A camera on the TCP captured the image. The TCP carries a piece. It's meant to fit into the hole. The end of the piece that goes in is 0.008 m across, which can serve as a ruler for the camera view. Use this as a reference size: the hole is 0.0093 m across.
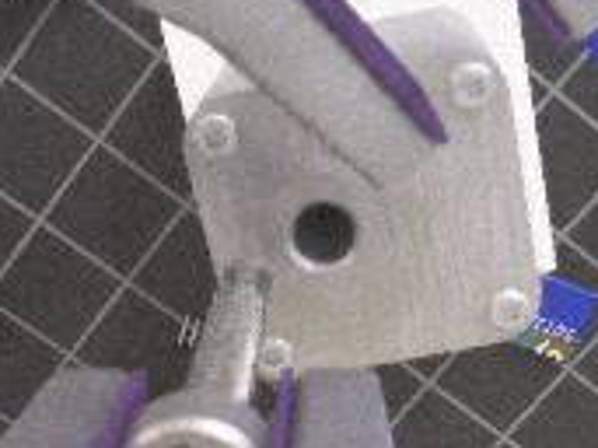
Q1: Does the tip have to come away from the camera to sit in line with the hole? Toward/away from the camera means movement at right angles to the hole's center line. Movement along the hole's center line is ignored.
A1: no
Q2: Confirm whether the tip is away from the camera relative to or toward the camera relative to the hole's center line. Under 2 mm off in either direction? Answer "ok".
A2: away
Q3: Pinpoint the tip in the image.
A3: (247, 283)
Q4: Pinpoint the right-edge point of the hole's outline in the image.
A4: (355, 242)
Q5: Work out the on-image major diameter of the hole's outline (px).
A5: 64 px
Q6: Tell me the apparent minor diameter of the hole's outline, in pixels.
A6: 61 px
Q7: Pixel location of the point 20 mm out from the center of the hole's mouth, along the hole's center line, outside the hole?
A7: (318, 285)
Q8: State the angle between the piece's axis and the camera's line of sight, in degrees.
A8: 21.3°
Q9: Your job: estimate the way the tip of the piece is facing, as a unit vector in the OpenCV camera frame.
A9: [-0.02, -0.37, 0.93]
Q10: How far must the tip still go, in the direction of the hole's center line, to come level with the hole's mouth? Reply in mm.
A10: 6.8 mm
